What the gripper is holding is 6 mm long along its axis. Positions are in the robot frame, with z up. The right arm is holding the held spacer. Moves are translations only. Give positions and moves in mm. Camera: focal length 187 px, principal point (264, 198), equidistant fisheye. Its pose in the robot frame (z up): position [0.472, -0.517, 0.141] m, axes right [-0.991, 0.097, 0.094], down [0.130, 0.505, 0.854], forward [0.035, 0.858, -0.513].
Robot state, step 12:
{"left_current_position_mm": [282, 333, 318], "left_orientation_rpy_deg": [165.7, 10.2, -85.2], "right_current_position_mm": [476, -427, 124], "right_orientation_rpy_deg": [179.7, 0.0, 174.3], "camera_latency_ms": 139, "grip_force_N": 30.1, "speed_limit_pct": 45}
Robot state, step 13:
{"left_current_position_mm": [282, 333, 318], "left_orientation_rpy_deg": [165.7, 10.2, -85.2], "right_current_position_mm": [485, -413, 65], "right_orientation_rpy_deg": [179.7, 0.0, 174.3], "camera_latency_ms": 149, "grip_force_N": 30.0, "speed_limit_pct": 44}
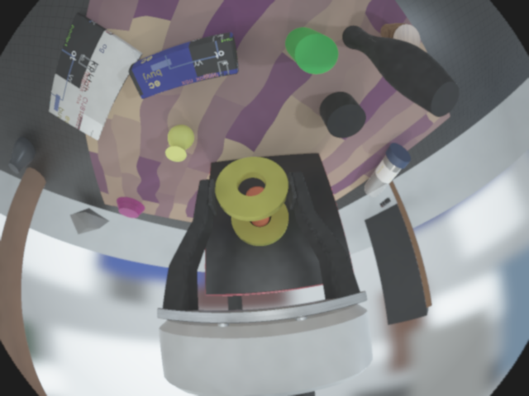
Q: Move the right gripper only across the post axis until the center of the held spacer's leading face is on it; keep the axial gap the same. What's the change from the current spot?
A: [-3, 0, 4]
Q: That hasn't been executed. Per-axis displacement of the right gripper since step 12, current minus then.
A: [9, 14, -59]
